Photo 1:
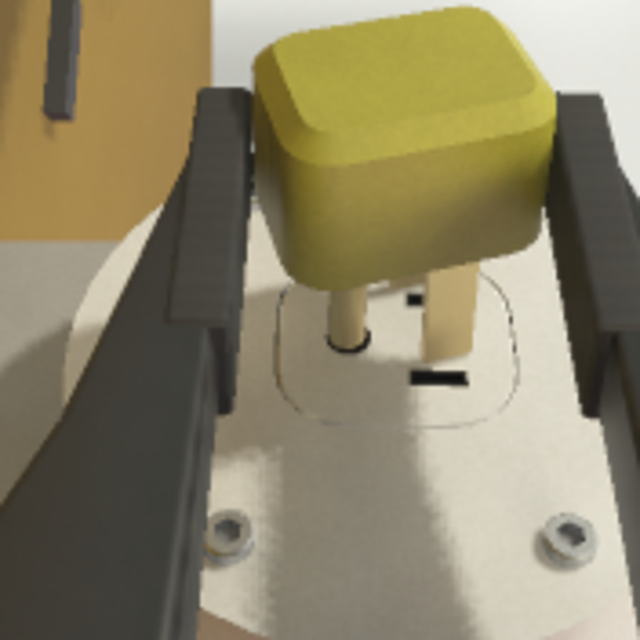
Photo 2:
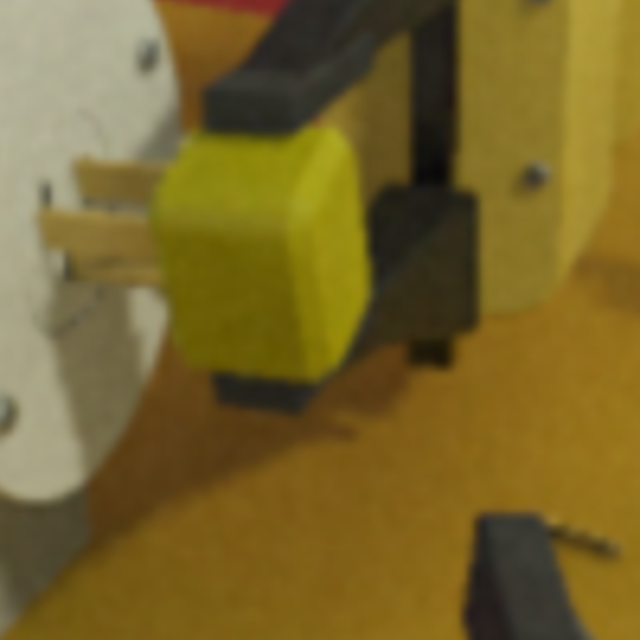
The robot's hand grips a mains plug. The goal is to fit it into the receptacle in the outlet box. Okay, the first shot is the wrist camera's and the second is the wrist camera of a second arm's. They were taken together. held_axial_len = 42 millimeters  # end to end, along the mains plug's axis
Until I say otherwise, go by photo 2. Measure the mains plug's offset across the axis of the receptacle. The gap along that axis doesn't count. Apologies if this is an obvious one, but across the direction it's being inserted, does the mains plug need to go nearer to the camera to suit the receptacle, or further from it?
further
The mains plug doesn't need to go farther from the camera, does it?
Yes, it does.
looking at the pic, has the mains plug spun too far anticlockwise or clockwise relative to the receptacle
anticlockwise
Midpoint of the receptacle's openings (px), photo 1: [395, 337]
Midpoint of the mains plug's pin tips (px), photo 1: [390, 327]
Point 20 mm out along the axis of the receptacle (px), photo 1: [400, 220]
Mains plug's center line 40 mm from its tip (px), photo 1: [402, 77]
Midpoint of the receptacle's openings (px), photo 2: [69, 224]
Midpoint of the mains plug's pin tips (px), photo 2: [65, 231]
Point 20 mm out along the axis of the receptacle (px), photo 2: [196, 236]
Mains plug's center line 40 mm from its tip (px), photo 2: [329, 257]
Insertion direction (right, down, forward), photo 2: [-0.91, -0.11, 0.40]
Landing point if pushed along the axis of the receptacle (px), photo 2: [64, 231]
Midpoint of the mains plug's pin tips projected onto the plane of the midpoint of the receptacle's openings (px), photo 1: [390, 327]
